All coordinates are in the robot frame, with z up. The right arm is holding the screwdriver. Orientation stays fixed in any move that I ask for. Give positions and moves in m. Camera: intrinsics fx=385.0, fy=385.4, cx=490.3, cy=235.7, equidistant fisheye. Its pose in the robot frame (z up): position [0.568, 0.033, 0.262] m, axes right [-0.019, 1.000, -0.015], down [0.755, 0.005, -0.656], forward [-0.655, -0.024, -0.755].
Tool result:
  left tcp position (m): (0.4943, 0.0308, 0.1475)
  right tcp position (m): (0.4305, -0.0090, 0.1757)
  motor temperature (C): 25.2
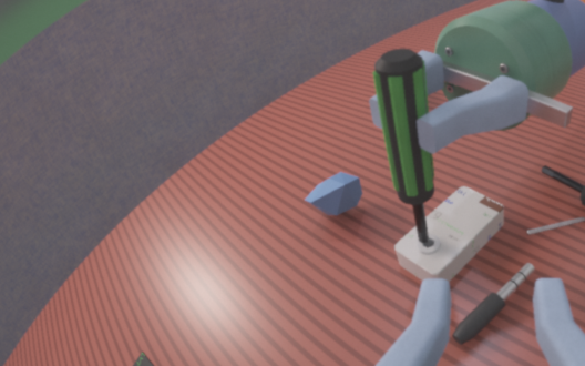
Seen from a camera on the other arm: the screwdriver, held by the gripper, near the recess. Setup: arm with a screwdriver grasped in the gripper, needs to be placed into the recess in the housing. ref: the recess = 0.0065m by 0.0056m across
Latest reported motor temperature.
25.2 C
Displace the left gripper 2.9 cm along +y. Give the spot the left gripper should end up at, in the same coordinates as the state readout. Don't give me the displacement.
(0.4943, 0.0598, 0.1475)
